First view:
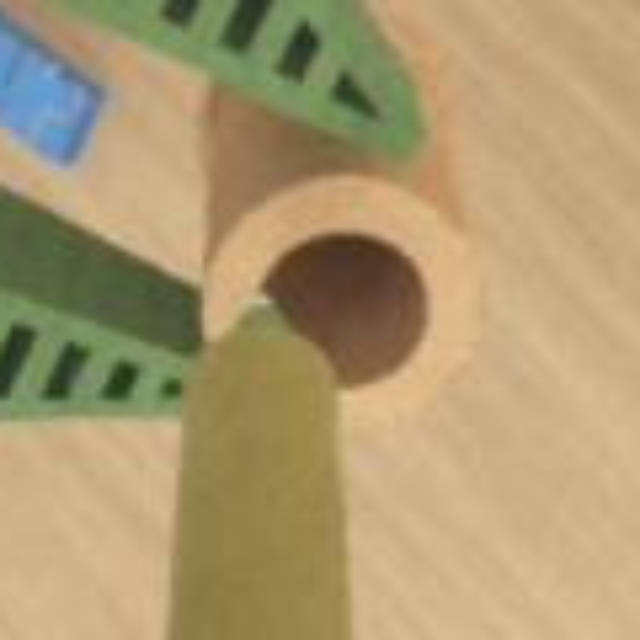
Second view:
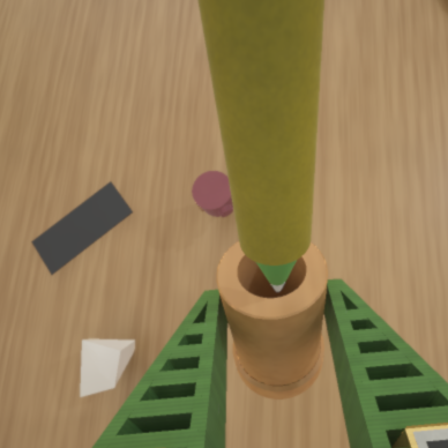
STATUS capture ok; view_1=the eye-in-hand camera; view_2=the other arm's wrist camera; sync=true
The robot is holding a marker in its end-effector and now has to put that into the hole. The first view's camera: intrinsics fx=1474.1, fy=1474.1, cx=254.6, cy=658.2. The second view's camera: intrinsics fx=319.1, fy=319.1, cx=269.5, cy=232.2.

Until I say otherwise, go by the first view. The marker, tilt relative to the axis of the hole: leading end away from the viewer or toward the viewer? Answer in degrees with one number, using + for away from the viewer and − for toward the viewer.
0

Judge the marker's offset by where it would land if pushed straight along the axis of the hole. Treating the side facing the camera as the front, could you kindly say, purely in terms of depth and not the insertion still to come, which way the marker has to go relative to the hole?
Toward the back

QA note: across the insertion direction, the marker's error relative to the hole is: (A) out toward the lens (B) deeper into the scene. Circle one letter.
A

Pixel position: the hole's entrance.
[342, 314]

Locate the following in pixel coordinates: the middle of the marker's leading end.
[260, 301]

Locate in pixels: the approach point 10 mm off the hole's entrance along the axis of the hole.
[346, 366]

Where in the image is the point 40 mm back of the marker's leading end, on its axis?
[260, 559]

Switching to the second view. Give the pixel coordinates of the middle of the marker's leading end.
[277, 289]

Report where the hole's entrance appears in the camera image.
[271, 268]

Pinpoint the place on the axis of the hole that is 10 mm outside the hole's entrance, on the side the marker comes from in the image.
[269, 241]

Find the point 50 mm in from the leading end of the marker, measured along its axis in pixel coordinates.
[263, 37]

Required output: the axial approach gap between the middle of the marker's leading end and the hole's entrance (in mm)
3 mm

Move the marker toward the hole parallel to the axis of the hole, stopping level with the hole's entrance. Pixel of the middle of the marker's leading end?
[278, 297]

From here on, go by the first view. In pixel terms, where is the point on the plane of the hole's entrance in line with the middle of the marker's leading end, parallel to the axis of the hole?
[260, 285]

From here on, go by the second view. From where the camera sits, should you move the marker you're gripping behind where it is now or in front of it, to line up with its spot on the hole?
Behind
